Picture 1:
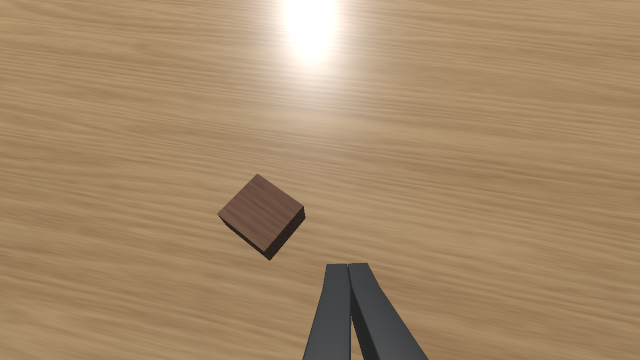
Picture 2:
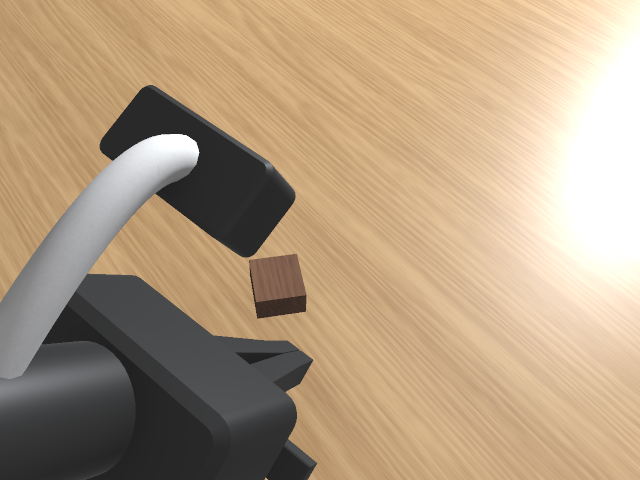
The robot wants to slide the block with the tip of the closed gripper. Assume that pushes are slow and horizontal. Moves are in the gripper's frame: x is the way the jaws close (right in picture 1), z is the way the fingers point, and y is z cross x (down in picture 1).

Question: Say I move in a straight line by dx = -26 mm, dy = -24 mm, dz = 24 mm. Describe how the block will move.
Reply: It slides, and turns counterclockwise by about 35° (seen from above).
